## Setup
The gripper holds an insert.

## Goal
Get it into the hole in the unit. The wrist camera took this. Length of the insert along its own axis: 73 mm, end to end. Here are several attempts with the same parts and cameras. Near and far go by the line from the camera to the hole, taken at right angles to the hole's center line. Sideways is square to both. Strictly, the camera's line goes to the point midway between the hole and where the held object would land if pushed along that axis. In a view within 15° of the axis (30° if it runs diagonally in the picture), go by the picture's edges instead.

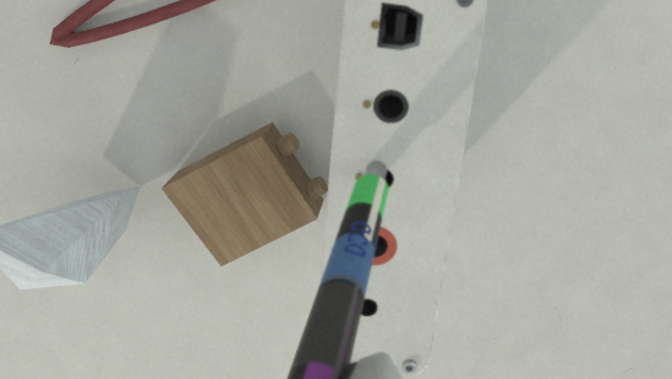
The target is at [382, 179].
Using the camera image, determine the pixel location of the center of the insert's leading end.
[376, 169]

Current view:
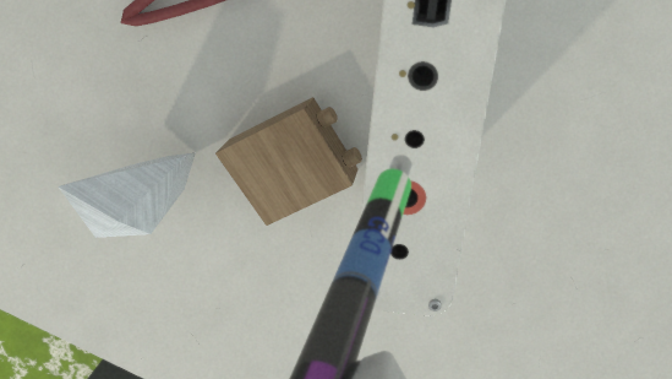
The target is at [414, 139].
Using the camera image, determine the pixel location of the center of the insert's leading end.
[401, 163]

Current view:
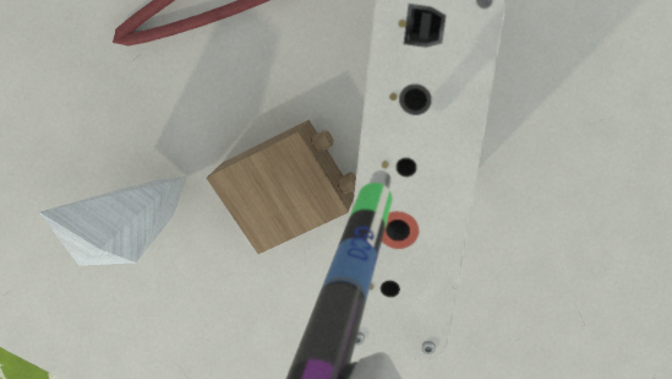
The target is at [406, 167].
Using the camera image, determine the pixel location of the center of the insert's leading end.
[381, 179]

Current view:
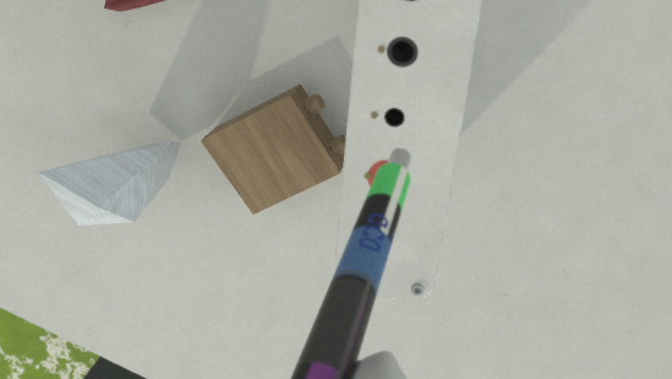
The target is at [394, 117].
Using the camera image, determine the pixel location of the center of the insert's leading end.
[400, 156]

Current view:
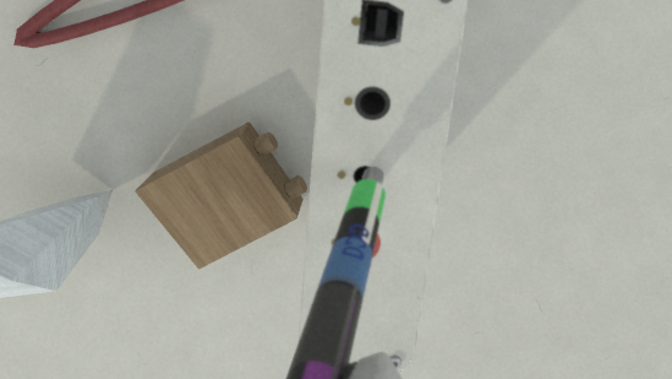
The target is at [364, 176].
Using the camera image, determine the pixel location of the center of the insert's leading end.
[374, 175]

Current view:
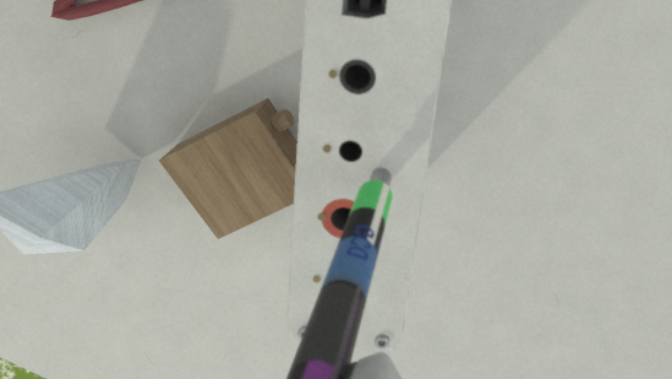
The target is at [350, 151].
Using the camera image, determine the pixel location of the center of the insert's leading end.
[381, 176]

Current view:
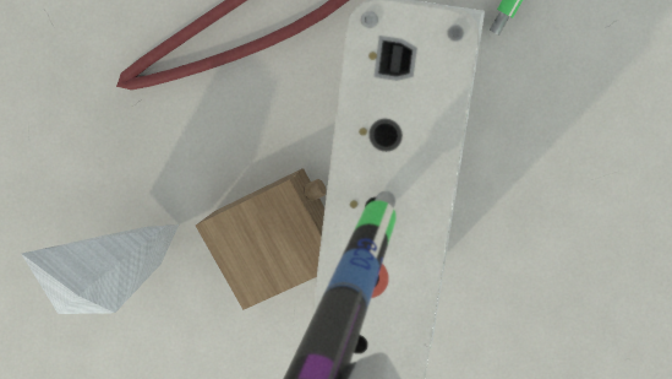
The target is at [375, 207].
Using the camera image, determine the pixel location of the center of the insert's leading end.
[385, 200]

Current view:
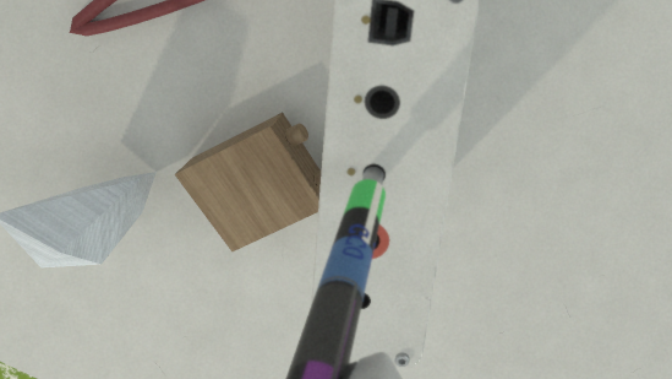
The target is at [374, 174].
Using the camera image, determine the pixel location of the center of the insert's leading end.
[374, 175]
